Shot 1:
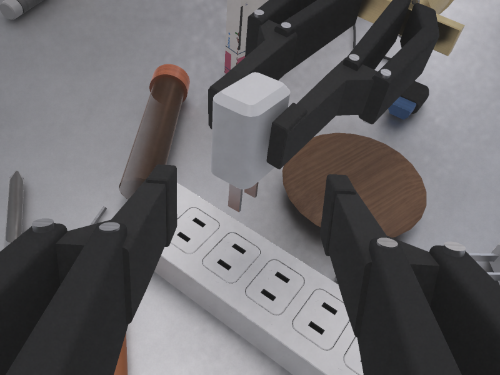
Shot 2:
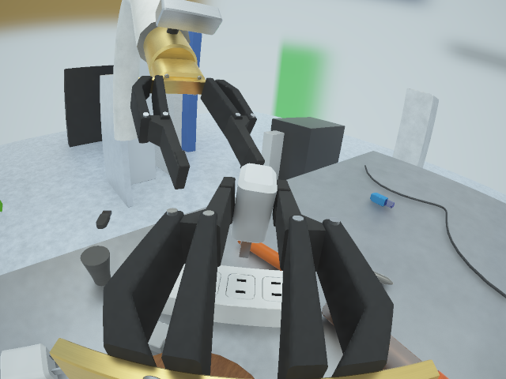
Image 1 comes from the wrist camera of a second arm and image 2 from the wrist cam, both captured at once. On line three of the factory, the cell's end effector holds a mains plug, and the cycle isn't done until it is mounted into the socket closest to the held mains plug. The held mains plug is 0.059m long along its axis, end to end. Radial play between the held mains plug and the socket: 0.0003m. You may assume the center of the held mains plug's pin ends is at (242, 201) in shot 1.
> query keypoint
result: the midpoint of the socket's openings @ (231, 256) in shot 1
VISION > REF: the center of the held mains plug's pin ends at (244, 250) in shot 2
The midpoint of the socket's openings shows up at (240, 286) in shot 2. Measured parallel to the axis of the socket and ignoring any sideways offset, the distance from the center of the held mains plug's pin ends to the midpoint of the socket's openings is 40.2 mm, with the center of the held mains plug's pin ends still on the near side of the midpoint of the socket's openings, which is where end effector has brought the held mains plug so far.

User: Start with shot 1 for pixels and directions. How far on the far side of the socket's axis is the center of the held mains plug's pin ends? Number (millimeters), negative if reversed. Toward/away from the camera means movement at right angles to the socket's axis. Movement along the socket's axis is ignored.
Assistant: +4.3

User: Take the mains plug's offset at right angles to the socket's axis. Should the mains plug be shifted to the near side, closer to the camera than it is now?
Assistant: Yes

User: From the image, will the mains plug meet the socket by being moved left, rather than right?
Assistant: Yes

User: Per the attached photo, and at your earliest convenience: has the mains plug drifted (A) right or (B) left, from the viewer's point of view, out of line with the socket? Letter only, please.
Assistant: A

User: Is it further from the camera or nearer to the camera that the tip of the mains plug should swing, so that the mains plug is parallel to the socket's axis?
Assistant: Further

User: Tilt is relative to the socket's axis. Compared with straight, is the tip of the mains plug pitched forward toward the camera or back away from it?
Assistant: The tip is pitched forward toward the camera.
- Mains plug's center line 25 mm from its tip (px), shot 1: (246, 159)
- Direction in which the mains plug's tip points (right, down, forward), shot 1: [-0.08, 0.75, 0.66]
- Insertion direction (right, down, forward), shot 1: [-0.07, 0.66, 0.74]
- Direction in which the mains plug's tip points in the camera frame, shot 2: [-0.16, 0.85, 0.51]
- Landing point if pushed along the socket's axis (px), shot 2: (240, 290)
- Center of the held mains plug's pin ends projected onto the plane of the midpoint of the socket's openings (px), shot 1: (237, 250)

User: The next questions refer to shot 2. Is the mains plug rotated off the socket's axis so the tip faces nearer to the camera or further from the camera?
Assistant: Further

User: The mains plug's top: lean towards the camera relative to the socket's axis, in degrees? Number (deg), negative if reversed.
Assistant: +6
